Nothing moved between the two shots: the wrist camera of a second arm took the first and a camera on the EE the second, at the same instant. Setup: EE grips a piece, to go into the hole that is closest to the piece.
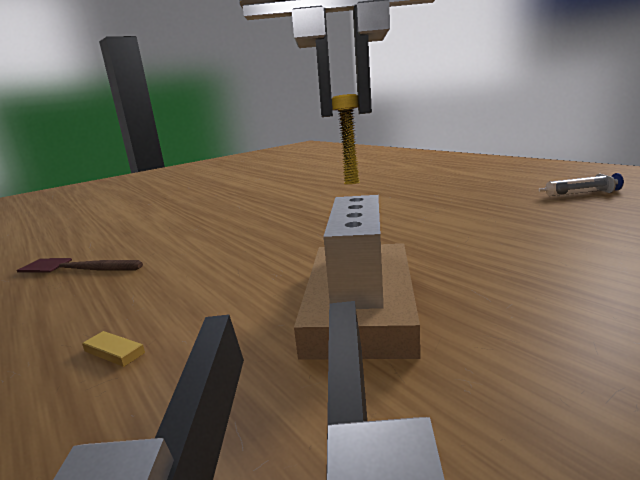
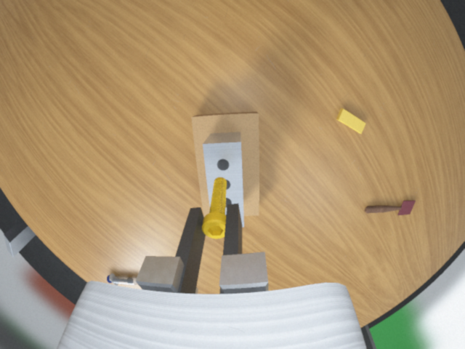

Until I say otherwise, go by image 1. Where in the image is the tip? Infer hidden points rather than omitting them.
(352, 183)
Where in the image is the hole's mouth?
(353, 224)
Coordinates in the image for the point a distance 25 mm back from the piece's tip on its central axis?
(348, 141)
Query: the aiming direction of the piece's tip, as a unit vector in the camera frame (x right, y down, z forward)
[0.10, 0.97, 0.22]
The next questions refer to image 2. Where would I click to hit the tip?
(220, 182)
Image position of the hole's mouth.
(223, 164)
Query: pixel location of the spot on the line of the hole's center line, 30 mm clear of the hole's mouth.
(219, 179)
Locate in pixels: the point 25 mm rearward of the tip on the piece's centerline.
(218, 202)
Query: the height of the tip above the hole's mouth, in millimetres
24
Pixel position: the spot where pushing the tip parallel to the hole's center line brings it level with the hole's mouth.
(222, 170)
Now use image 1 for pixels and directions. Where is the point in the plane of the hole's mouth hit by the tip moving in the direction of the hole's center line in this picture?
(354, 221)
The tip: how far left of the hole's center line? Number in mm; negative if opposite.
-1
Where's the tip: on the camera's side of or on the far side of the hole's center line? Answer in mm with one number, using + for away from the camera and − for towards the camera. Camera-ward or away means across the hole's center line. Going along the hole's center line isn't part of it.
5
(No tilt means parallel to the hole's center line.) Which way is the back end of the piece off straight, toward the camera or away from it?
Away from the camera, by 7°.
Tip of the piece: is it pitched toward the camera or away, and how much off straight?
Toward, 7°
